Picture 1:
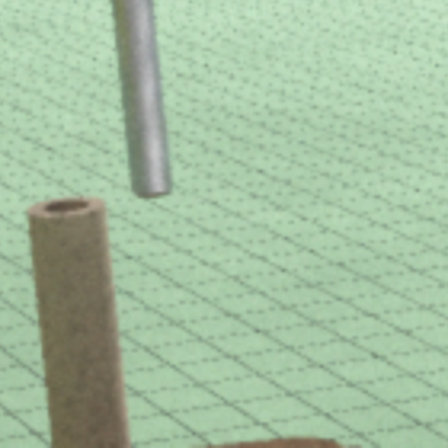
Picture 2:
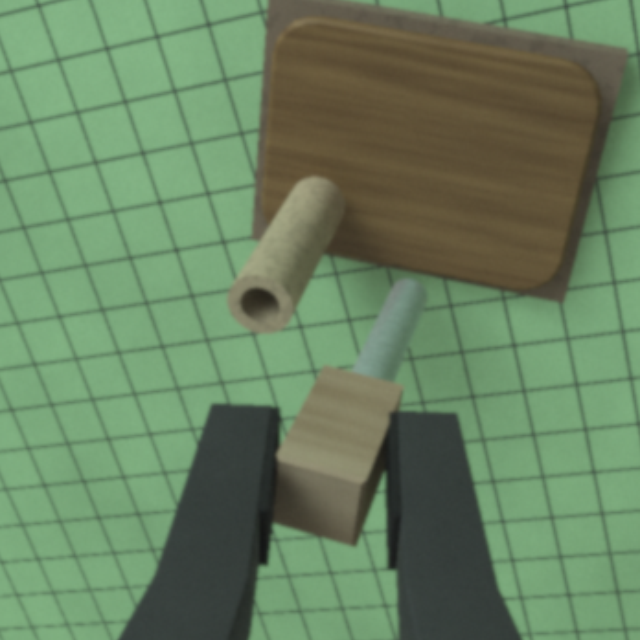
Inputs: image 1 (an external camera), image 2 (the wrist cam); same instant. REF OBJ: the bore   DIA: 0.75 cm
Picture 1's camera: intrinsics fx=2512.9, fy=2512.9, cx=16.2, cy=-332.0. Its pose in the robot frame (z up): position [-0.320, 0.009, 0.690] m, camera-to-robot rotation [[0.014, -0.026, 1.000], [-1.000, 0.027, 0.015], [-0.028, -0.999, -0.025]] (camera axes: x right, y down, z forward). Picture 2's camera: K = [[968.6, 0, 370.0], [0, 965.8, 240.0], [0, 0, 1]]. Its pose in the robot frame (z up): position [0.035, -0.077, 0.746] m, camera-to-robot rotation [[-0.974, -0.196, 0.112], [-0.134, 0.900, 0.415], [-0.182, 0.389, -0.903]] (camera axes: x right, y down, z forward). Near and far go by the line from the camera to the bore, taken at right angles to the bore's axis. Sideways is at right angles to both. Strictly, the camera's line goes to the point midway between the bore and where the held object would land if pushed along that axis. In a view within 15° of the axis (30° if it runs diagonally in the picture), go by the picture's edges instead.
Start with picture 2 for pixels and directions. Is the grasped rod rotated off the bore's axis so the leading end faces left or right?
right
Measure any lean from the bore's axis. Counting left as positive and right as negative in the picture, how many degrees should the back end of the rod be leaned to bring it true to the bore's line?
-3.6°
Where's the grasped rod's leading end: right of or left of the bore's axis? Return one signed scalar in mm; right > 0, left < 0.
23.0
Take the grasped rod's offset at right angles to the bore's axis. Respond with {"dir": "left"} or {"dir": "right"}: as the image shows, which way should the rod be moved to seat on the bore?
{"dir": "left"}
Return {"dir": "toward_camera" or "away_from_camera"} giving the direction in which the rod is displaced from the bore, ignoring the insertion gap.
{"dir": "toward_camera"}
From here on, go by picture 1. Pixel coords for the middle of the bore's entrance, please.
[66, 206]
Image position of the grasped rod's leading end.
[153, 195]
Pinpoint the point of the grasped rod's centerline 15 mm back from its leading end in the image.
[142, 92]
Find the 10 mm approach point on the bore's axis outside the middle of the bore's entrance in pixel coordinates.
[59, 143]
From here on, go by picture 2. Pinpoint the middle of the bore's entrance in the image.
[259, 305]
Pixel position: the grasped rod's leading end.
[410, 292]
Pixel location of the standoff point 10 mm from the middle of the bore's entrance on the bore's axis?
[243, 334]
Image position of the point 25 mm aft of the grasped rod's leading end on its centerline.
[372, 377]
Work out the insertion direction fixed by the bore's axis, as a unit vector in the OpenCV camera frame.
[0.19, -0.46, 0.87]
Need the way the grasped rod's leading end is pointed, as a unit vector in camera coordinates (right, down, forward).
[0.26, -0.44, 0.86]
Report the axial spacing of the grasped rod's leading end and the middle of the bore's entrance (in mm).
6.8
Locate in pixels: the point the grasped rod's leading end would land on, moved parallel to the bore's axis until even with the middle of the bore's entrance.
[416, 272]
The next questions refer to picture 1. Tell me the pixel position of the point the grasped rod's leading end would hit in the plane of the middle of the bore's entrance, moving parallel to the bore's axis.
[157, 241]
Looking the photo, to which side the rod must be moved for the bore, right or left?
Left
